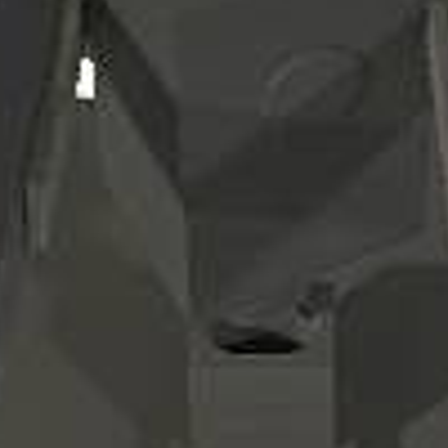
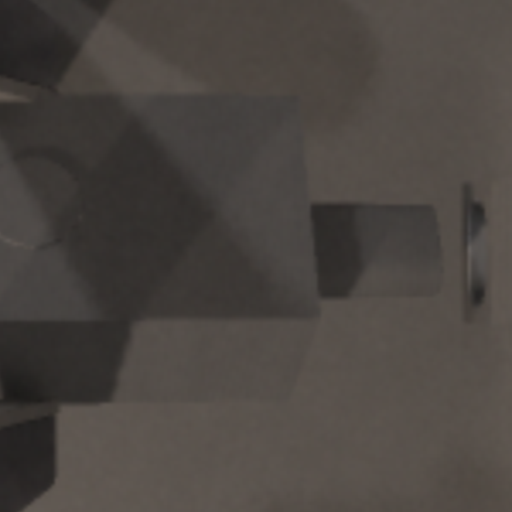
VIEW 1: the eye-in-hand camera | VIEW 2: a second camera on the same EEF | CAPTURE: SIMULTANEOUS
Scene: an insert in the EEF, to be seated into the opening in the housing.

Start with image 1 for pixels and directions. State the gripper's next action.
Twist the insert 27.2° clockwise, as seen from its rear end. Then guide it straight in.
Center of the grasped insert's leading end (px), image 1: (263, 296)
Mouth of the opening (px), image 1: (261, 324)
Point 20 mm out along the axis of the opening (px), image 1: (258, 168)
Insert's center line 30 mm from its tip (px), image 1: (258, 44)
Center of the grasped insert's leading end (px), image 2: (433, 250)
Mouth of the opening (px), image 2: (476, 252)
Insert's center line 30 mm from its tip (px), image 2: (70, 251)
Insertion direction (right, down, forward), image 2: [0.98, 0.00, 0.20]
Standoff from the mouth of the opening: 4 mm
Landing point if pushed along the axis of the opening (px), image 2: (476, 250)
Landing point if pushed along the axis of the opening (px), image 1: (264, 323)
